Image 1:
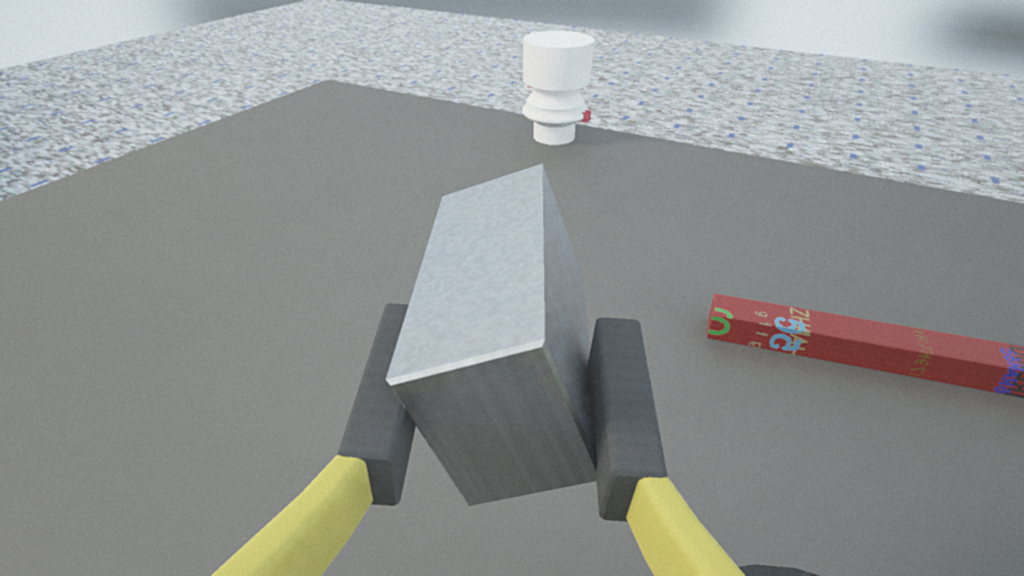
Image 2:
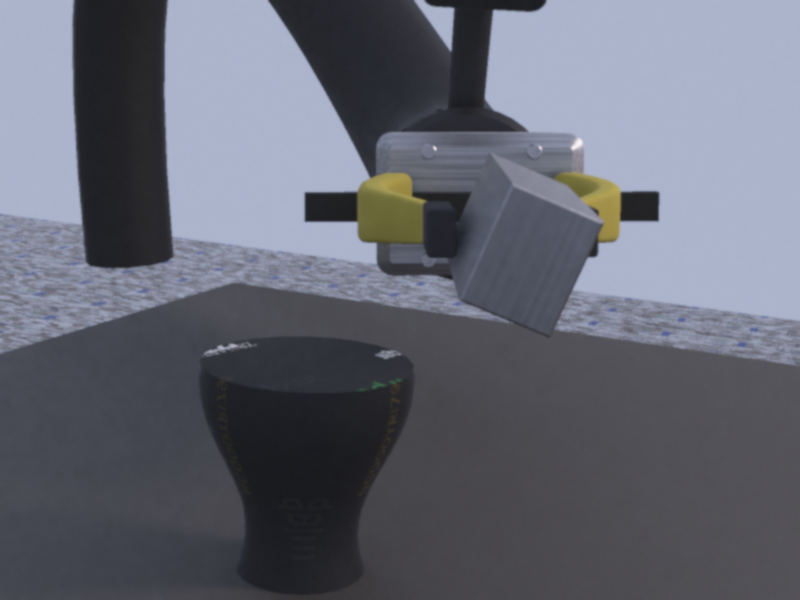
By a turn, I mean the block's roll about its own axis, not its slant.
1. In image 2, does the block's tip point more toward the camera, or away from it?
toward
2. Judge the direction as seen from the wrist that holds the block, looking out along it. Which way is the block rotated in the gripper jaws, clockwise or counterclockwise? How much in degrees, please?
23.2° counterclockwise
